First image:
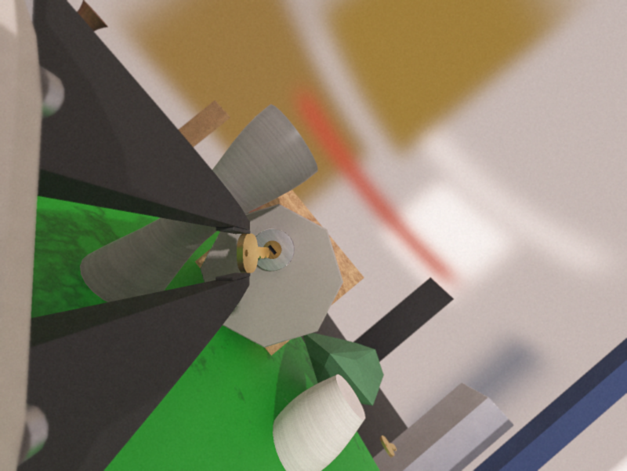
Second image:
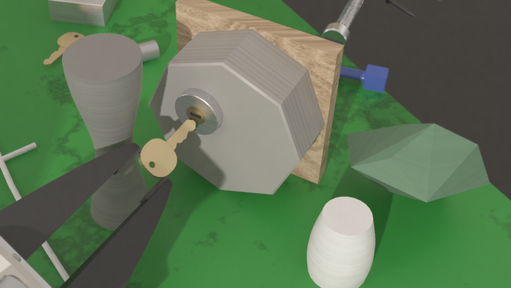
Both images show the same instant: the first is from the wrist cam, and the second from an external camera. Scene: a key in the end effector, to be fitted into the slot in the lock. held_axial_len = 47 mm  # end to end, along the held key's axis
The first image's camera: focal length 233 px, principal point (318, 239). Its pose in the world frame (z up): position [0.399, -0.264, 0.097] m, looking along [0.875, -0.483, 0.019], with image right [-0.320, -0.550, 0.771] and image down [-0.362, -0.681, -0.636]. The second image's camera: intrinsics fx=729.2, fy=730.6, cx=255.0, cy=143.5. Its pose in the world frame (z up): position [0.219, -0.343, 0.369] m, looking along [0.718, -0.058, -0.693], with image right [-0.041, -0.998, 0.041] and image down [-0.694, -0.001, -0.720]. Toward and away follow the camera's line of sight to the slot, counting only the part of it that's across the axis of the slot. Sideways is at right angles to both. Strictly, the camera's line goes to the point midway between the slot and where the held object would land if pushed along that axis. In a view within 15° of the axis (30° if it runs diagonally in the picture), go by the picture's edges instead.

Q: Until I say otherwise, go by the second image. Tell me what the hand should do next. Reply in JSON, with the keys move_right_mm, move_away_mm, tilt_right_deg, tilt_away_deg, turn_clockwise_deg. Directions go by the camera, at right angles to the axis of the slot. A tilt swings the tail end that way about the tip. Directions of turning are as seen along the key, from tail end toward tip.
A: {"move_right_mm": -1.7, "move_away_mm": -3.0, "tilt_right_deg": 3, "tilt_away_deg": -5, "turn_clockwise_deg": -39}
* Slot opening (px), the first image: (272, 249)
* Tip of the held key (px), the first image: (267, 252)
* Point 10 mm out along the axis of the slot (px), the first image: (269, 250)
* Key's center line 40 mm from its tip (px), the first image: (245, 253)
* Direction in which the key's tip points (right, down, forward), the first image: [0.09, 0.05, 0.99]
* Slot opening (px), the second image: (195, 115)
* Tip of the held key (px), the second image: (193, 122)
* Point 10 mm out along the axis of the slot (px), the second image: (187, 124)
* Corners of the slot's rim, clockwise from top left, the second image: (190, 111), (201, 115), (201, 119), (190, 114)
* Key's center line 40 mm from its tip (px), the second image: (153, 162)
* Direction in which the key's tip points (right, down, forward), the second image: [0.53, -0.61, 0.59]
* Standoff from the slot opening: 2.6 mm
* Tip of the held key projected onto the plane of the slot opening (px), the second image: (195, 119)
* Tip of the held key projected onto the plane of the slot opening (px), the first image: (268, 252)

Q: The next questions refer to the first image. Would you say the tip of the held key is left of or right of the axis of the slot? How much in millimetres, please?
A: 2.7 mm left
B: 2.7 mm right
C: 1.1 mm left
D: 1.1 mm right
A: A

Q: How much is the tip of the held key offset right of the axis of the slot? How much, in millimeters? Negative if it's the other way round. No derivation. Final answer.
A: -2.7

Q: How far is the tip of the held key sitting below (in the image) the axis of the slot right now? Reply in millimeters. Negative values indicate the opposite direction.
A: 2.2

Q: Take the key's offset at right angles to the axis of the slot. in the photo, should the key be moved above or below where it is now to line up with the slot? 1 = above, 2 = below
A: 1
